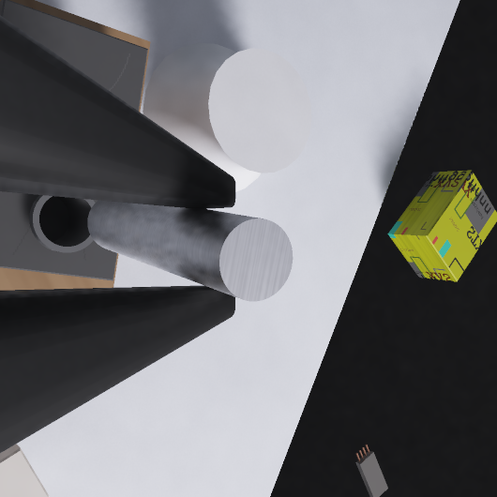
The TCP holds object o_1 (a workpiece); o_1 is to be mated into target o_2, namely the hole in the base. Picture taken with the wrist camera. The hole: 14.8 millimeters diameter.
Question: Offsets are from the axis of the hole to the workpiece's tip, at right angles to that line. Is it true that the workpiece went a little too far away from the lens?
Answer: Yes

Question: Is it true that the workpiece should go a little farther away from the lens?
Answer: No

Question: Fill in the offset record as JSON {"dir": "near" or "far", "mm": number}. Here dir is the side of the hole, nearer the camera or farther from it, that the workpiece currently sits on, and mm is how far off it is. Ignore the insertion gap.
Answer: {"dir": "far", "mm": 4}

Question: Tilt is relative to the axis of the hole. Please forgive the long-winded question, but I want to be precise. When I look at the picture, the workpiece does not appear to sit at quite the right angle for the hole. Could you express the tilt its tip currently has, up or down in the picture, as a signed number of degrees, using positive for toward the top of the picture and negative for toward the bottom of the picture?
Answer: +4°

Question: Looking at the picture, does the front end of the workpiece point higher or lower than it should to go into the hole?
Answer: higher

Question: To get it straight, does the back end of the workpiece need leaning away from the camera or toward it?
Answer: Away from the camera

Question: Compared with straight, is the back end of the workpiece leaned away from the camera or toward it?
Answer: Toward the camera

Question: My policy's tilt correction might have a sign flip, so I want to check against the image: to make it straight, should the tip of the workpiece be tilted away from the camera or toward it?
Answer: The tip should be tilted toward the camera.
